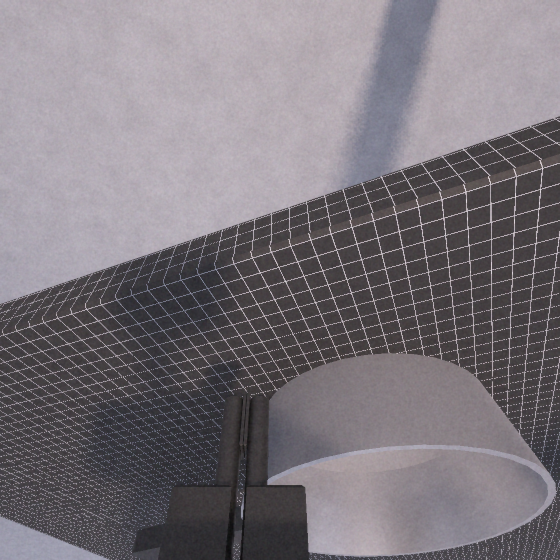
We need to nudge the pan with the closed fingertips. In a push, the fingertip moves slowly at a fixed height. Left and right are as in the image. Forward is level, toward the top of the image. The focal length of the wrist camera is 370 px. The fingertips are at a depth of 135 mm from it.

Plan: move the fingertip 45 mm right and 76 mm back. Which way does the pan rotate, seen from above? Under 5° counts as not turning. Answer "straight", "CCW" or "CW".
straight

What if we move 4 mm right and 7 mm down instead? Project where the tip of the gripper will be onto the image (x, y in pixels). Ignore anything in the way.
[258, 383]

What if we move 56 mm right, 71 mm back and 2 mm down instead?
[368, 474]

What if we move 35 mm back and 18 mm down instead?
[254, 406]

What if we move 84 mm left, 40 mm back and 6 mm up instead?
[52, 465]
